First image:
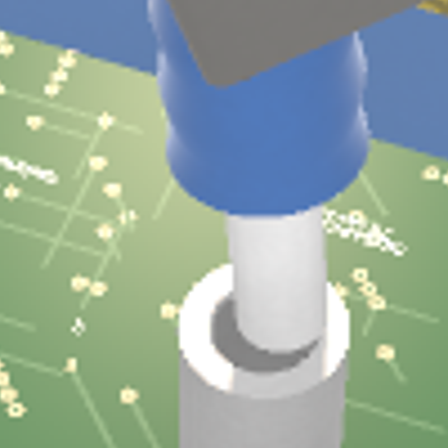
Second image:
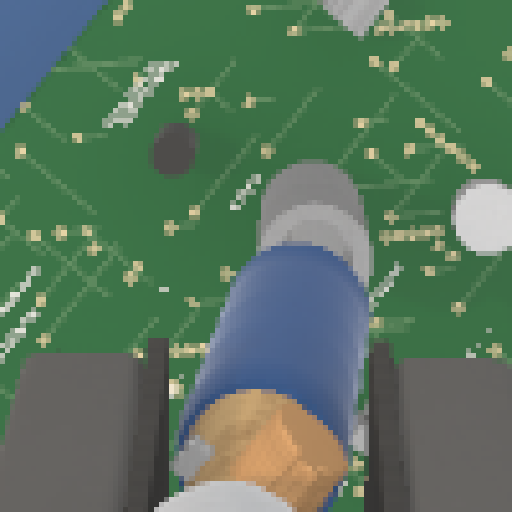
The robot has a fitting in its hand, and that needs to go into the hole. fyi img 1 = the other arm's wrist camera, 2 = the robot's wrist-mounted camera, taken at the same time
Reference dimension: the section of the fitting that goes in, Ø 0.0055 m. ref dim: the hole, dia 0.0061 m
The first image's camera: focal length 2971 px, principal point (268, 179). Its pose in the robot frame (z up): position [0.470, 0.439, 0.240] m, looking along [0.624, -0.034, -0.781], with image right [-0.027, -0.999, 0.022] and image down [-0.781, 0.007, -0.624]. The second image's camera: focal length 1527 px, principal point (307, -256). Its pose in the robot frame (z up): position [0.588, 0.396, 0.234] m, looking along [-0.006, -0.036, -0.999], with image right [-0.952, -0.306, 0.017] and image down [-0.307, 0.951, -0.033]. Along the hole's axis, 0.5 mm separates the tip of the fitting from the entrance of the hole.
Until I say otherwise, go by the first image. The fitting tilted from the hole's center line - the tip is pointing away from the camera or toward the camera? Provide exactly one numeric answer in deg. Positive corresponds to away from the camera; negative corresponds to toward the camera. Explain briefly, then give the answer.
If it were straight, the fitting would be seen about 36° from end-on
It's seen about 41° from end-on
Its tail end leans 41 - 36 = 5° away from the camera, so its tip points toward the camera
=> -5
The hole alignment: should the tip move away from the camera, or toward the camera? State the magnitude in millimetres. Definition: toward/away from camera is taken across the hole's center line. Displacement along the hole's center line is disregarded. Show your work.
The first image: tip at (282, 318), hole at (264, 327)
The second image: tip at (315, 249), hole at (314, 261)
Let g be the gap along the axis, d the offset away from the first image's camera, and s the offset to the right in the first image
s ≈ 1.1 mm
In the first image it looks 0.6 mm out along the axis: 0.58 g + 0.81 d = 0.6
In the second image it looks 0.1 mm across the axis (right is positive): -0.9 d + 0.43 s = 0.1
Solving: g = 0.5 mm, d = 0.4 mm
=> 0.4 mm toward
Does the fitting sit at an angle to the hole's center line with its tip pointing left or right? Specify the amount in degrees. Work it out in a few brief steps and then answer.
Tip at (282, 318)
10 mm back along its center line: (272, 201)
If it were straight, that would be at (287, 213)
The difference has a component of 15.3 px left
At about 17.82 px/mm, that's 15.3 / 17.82 = 0.9 mm
Its tail end leans asin(0.9 / 10) = 5° that way, so its tip points right
=> 5° right
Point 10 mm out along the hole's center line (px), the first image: (267, 223)
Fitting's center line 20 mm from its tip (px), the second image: (290, 341)
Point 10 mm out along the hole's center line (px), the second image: (317, 298)
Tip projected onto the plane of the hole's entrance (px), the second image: (315, 247)
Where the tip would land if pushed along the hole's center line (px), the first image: (282, 322)
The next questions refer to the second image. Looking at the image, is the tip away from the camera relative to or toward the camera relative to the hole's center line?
Toward
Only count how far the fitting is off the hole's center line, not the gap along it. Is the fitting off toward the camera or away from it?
toward
